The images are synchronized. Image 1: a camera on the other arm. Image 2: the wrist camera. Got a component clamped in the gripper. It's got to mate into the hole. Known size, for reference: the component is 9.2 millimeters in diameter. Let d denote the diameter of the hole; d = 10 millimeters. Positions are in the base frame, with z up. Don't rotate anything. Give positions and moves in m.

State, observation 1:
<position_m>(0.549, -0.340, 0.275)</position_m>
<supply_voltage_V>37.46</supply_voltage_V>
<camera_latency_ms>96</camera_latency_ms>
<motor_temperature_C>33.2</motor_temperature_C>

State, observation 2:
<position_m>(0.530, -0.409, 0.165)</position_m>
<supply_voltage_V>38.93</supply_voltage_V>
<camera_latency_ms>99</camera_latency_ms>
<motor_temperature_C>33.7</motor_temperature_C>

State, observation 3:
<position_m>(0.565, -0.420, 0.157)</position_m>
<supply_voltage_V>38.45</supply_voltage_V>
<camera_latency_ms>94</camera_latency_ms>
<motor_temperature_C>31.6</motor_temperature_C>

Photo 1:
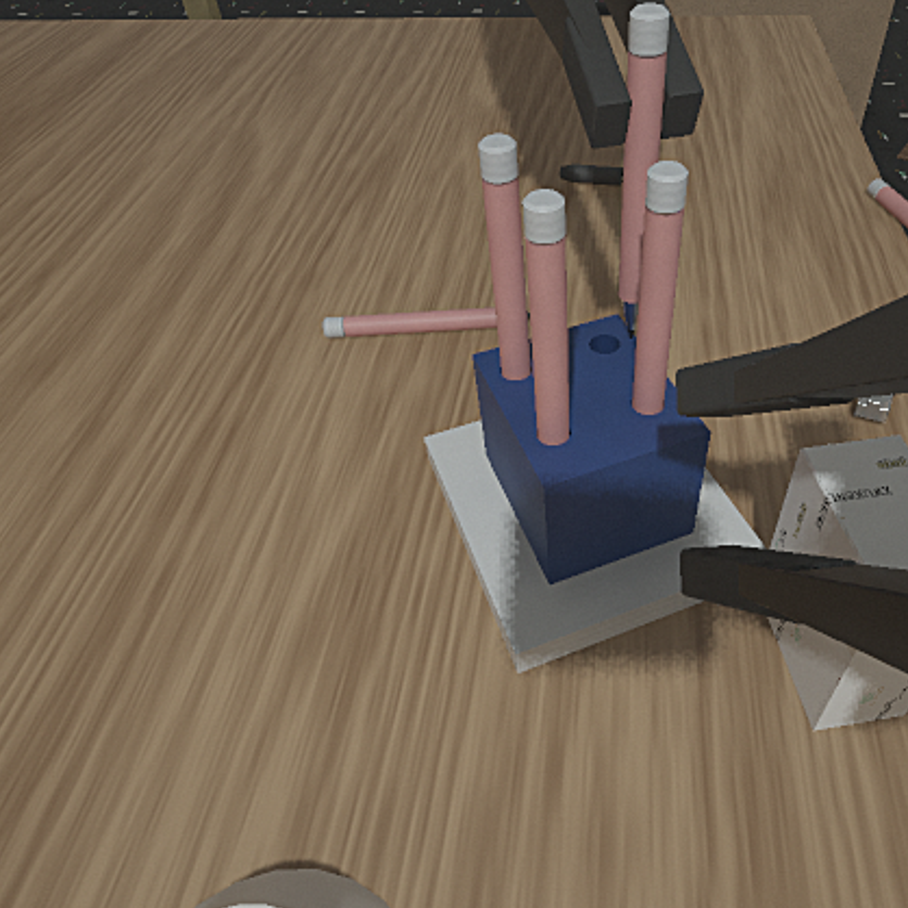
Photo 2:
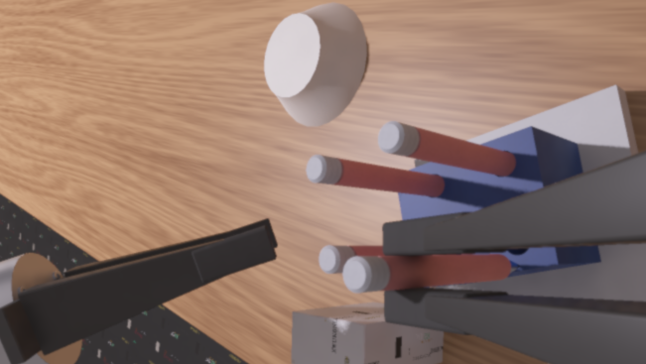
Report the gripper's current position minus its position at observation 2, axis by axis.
(0.035, -0.011, -0.008)
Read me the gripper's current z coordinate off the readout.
0.157 m
